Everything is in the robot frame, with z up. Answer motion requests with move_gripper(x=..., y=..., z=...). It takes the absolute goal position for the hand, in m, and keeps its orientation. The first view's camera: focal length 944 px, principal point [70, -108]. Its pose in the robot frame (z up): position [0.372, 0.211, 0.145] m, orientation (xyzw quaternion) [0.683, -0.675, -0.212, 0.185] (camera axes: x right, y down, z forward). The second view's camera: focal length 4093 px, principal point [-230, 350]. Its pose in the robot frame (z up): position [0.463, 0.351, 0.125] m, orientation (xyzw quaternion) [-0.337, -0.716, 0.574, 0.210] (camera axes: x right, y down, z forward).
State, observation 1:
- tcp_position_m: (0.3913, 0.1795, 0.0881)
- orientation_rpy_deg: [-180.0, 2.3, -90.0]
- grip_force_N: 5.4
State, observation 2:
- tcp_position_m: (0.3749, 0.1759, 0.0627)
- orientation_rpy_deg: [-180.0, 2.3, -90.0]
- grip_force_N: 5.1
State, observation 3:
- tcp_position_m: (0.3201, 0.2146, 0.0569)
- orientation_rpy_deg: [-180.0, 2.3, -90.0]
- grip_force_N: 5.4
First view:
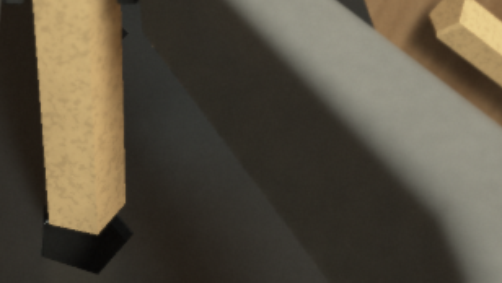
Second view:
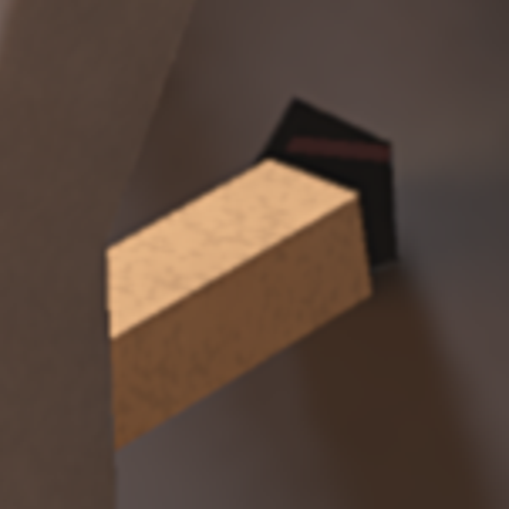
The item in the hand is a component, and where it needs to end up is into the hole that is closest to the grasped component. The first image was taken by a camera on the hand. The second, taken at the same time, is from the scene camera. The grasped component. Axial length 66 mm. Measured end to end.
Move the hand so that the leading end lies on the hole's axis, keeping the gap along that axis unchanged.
move_gripper(x=0.3201, y=0.2146, z=0.0590)
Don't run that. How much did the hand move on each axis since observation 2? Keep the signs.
(-0.0548, 0.0387, -0.0058)
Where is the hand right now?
(0.3201, 0.2146, 0.0569)
